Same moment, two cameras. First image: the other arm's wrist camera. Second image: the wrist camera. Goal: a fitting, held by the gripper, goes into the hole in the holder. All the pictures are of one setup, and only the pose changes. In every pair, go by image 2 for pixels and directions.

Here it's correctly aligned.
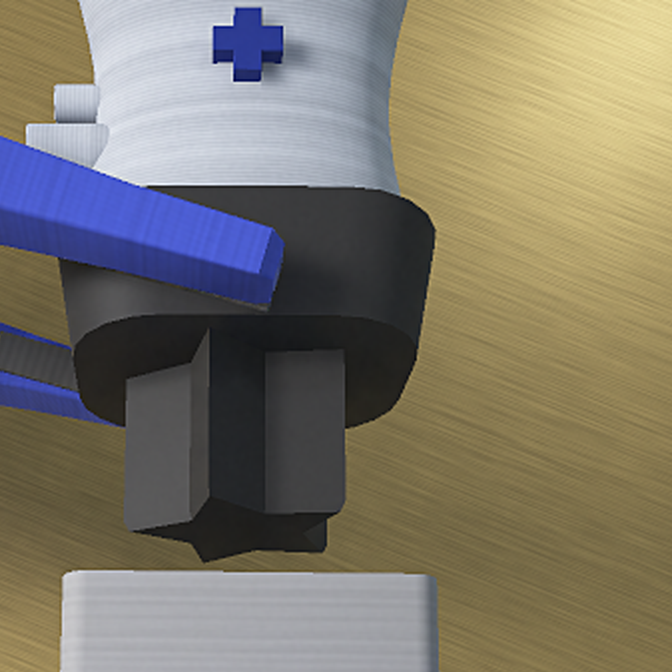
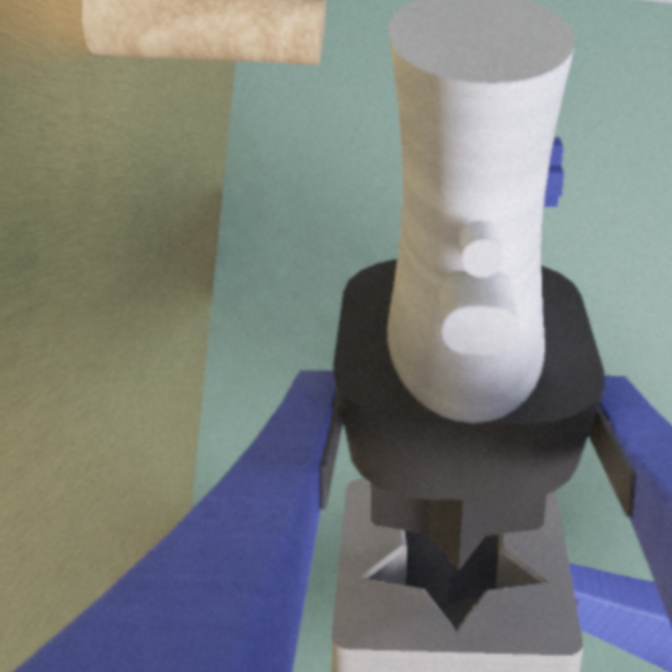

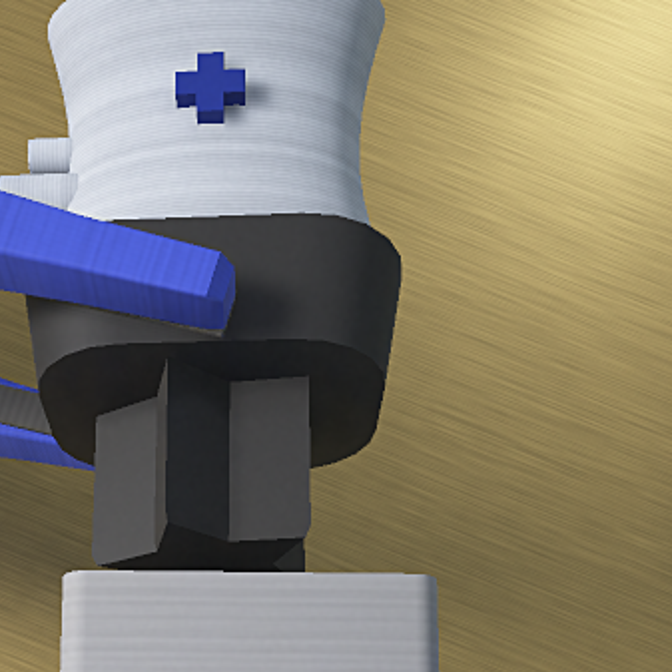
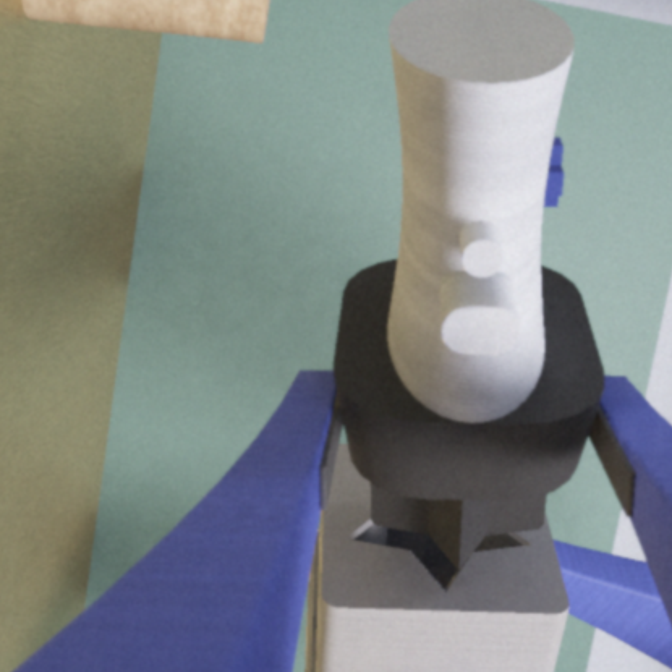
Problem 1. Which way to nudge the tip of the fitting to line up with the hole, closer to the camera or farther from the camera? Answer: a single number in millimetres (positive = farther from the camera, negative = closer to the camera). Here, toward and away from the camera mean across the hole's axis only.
+3
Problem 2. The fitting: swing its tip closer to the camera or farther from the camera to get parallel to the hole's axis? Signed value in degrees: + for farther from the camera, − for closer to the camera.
-1
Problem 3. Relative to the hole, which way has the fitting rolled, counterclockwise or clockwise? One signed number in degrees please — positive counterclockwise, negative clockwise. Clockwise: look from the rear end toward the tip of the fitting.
-4
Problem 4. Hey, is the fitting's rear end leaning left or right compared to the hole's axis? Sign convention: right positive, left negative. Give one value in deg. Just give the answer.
-4
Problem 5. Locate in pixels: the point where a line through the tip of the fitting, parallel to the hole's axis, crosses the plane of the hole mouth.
(451, 536)
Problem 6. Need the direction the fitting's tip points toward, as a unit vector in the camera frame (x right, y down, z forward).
[0.01, 0.86, 0.51]

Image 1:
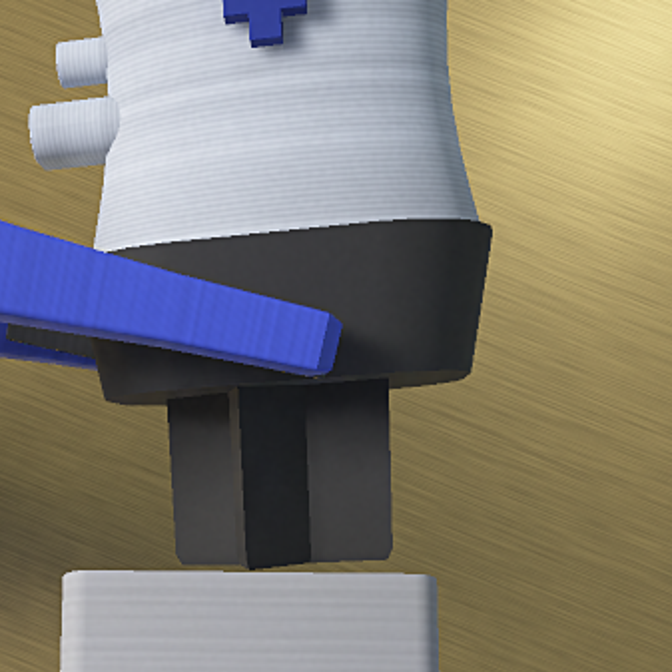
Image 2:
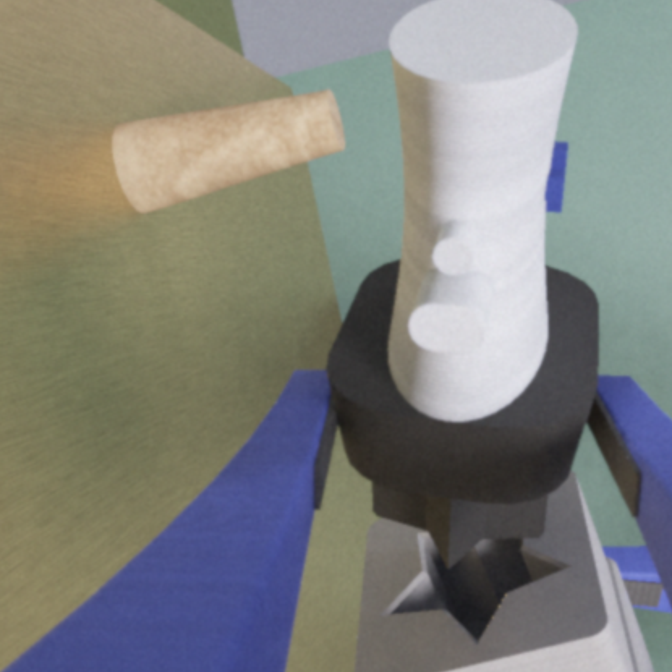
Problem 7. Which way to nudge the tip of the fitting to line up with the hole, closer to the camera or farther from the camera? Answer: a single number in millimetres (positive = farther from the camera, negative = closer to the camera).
-6
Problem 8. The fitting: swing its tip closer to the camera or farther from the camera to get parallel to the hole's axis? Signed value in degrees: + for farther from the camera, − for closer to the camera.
-9
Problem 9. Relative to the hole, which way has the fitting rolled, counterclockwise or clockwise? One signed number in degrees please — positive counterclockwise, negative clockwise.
-9
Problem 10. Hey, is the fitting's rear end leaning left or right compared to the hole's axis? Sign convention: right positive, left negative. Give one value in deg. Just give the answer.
+19
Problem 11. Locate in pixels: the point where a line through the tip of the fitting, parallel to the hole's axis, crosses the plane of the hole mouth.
(474, 543)
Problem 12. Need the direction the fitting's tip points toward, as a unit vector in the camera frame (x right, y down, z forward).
[0.01, 0.86, 0.51]

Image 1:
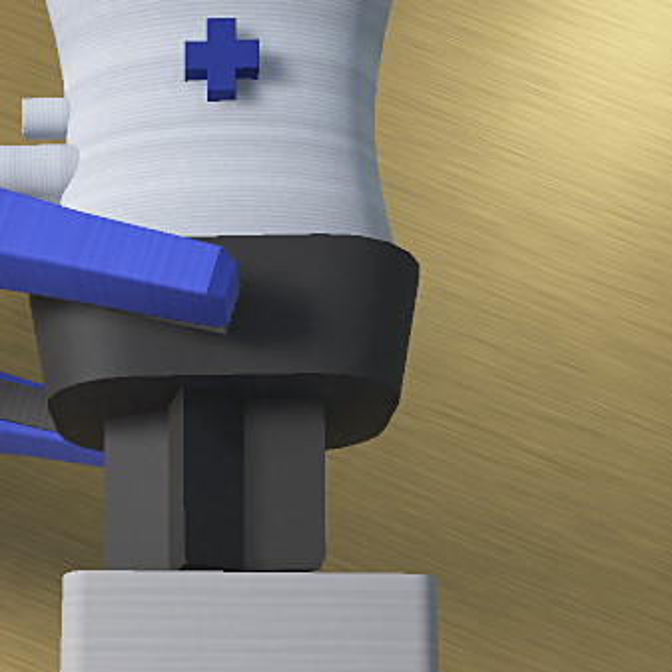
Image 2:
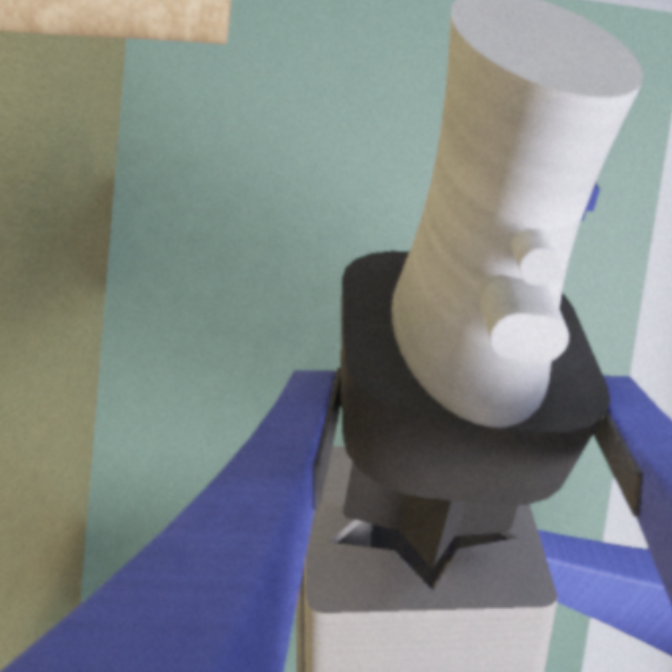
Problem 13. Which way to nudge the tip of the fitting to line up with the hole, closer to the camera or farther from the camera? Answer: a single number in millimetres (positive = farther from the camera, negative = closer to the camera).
+2
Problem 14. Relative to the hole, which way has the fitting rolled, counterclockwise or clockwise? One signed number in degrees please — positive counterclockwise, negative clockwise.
-2
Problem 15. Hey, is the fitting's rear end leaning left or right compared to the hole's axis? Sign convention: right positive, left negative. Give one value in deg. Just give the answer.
+7
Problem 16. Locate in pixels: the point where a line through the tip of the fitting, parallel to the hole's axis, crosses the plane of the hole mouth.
(422, 528)
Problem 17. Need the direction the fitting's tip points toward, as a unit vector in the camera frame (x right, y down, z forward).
[-0.16, 0.85, 0.51]

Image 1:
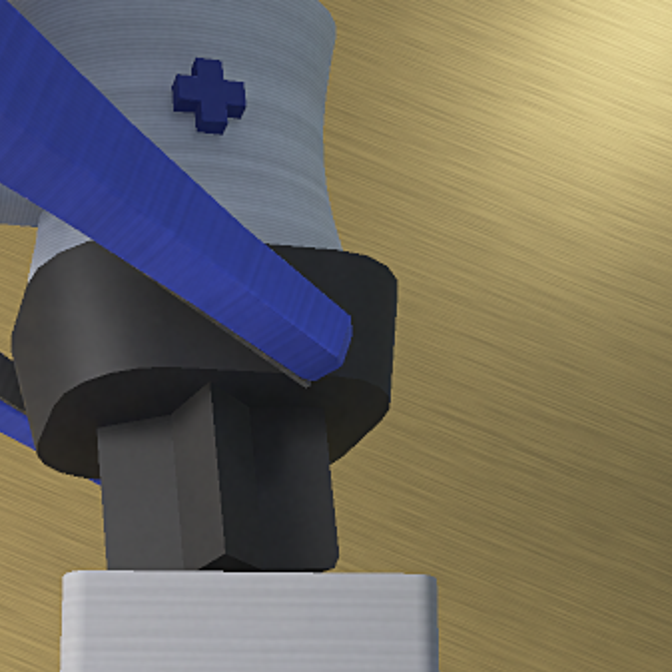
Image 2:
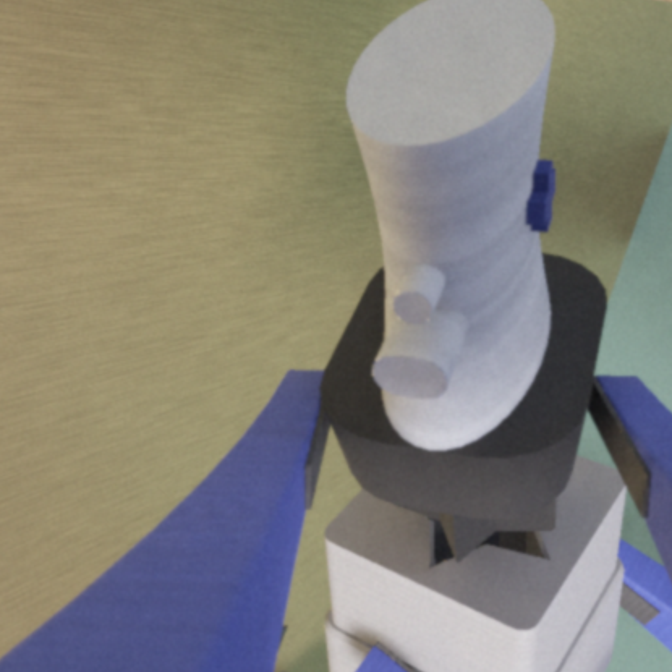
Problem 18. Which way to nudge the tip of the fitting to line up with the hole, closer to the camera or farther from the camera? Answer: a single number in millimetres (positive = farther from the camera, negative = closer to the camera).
+2
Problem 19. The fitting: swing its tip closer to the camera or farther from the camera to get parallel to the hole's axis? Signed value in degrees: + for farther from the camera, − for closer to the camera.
-5
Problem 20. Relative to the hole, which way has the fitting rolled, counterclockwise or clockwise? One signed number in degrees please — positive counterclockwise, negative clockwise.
+16
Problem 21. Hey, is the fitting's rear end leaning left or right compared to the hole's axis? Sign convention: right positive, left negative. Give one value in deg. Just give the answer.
-3
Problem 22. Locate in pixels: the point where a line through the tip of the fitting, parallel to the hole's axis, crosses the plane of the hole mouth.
(476, 513)
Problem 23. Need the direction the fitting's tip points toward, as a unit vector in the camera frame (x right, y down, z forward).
[0.10, 0.79, 0.61]

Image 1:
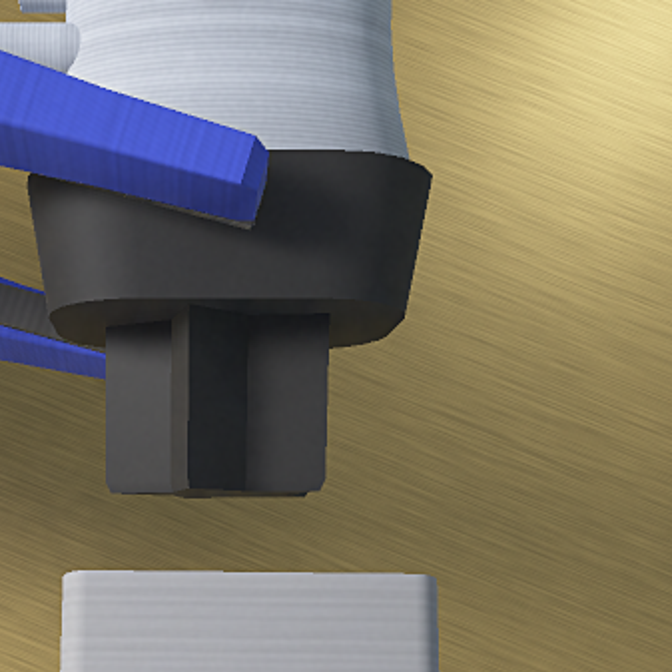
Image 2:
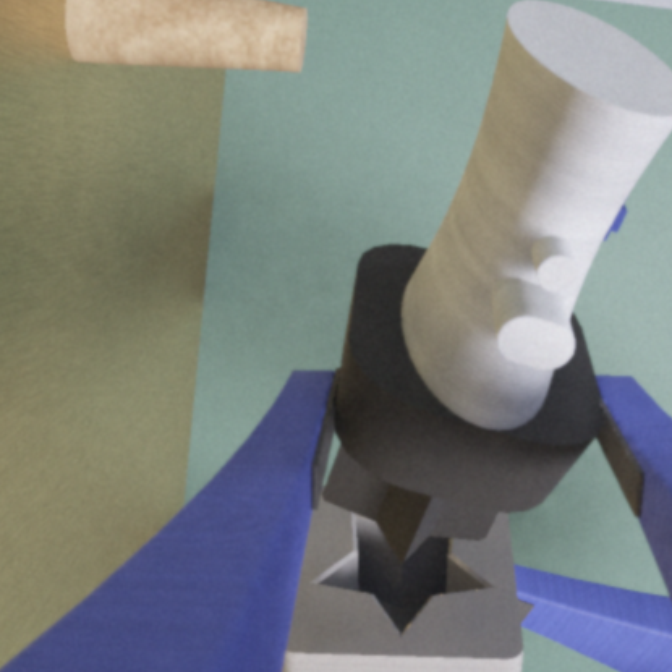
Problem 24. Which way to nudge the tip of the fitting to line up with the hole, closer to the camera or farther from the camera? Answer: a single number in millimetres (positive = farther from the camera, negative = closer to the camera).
+2
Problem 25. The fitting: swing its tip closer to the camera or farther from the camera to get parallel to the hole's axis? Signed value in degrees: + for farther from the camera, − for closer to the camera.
0
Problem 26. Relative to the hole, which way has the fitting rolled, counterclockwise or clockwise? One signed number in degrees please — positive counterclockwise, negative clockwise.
0
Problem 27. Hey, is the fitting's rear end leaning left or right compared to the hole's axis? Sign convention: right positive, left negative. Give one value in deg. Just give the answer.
+17
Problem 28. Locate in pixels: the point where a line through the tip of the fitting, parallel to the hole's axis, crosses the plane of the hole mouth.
(401, 573)
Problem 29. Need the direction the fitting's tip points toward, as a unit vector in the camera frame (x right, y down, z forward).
[-0.29, 0.82, 0.50]
